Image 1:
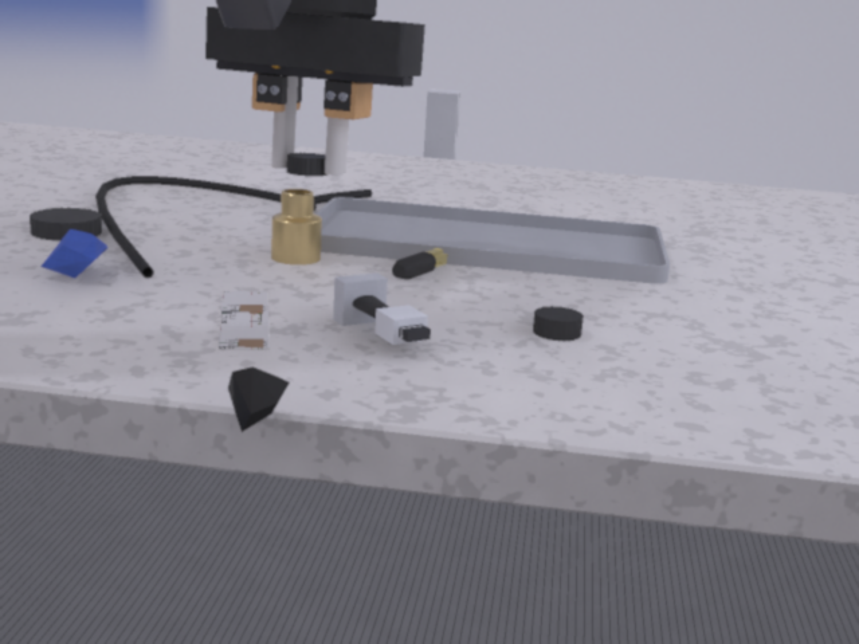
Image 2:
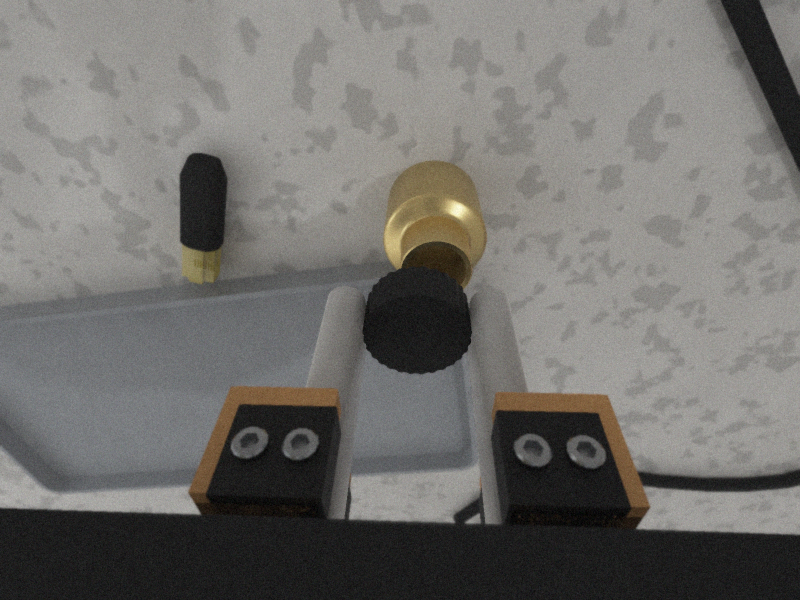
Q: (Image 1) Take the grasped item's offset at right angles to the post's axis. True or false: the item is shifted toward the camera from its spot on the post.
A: False
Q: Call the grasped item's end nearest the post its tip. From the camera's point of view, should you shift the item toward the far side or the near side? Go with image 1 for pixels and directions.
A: The near side
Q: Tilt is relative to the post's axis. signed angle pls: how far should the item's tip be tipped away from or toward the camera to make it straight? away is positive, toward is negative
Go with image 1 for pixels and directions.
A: +2°
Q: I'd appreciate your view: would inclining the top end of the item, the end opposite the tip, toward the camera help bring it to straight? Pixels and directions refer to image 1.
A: Yes
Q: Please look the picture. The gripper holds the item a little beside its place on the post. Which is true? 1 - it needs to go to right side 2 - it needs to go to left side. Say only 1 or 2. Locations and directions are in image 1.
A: 2
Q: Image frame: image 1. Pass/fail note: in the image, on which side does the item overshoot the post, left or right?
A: Right
